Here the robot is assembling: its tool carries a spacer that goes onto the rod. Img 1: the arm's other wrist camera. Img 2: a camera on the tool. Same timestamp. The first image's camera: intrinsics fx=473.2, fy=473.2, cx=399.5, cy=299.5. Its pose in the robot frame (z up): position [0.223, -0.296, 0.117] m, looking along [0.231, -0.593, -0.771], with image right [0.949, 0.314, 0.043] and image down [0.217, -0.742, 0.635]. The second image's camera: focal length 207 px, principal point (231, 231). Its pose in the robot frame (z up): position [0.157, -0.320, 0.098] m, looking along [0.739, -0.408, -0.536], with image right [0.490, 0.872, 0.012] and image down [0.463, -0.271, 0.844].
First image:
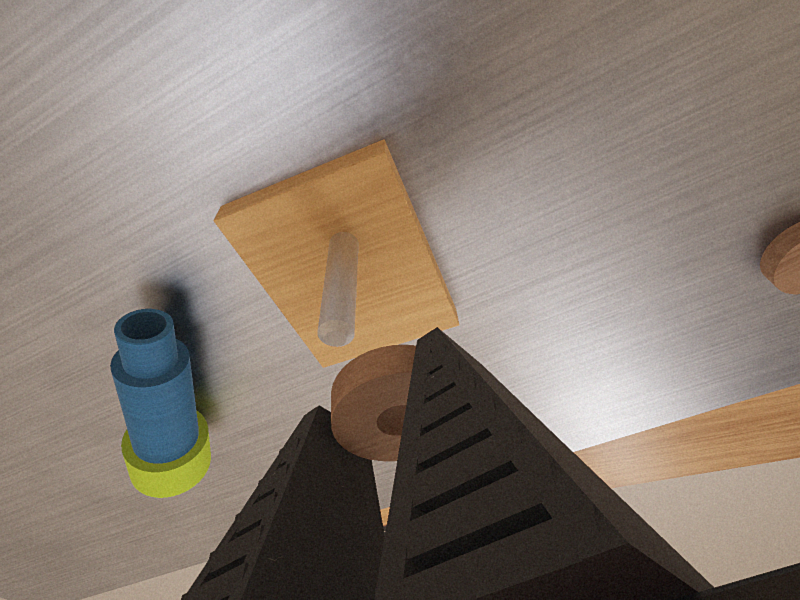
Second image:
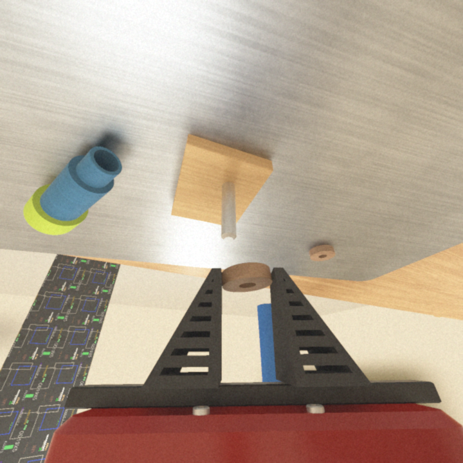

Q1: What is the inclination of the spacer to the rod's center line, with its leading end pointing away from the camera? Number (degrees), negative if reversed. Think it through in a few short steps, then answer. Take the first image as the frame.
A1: Leading end at (395, 390)
10 mm back along its center line: (402, 435)
If it were straight, that would be at (397, 436)
The difference has a component of 1.4 px closer to the camera
At about 3.46 px/mm, that's 1.4 / 3.46 = 0.4 mm
Its rear end leans asin(0.4 / 10) = 2° that way, so its leading end points farther from the camera
Answer: 2

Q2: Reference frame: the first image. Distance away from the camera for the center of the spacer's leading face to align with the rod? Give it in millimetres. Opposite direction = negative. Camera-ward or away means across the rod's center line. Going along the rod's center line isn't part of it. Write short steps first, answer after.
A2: The first image: leading end at (395, 390), rod at (335, 338)
The second image: leading end at (245, 271), rod at (228, 239)
Let g be the gap along the axis, d the offset away from the first image's camera, and s the offset to the right in the first image
s ≈ 12.1 mm
In the first image it looks 8.9 mm out along the axis: 0.7 g + 0.71 d - 0.06 s = 8.9
In the second image it looks 8.3 mm across the axis (right is positive): -0.71 d + 0.7 s = 8.3
Solving: g = 13.5 mm, d = 0.2 mm
Answer: -0.2

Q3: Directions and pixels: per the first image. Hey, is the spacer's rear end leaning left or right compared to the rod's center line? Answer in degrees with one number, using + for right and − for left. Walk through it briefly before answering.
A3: Leading end at (395, 390)
10 mm back along its center line: (402, 435)
If it were straight, that would be at (397, 436)
The difference has a component of 4.2 px right
At about 5.81 px/mm, that's 4.2 / 5.81 = 0.7 mm
Its rear end leans asin(0.7 / 10) = 4° that way, so its leading end points left
Answer: 4

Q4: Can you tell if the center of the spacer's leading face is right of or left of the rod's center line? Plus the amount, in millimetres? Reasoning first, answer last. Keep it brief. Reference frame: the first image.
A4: Leading end at (395, 390), rod at (335, 338)
Gap along the axis ≈ 13.5 mm
Pushed straight on, it lands at (393, 340)
Its miss has a component of 57.9 px right
Scale that way ≈ 4.8 px/mm
Offset = 57.9 / 4.8 = 12.1 mm
Answer: right, 12.1 mm
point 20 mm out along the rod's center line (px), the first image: (328, 418)
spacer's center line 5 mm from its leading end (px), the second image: (246, 281)
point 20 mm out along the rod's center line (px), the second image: (228, 278)
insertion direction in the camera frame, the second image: [-0.01, -0.84, 0.54]
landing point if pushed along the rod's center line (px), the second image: (244, 247)
